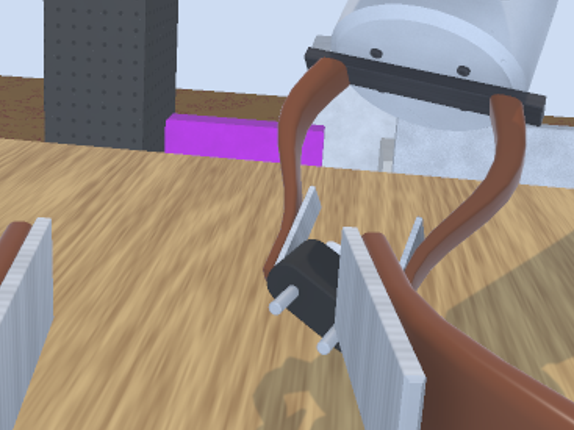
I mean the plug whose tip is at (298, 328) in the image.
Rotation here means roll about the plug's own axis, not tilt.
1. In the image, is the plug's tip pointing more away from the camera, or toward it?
Toward

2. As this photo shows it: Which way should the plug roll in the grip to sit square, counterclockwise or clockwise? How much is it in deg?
Counterclockwise, 22 degrees

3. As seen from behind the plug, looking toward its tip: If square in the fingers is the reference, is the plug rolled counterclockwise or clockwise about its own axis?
Counterclockwise

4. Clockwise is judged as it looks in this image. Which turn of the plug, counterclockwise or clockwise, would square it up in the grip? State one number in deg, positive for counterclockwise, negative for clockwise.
+22

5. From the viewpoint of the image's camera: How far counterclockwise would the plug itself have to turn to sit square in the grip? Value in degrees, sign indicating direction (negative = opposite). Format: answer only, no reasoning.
+22
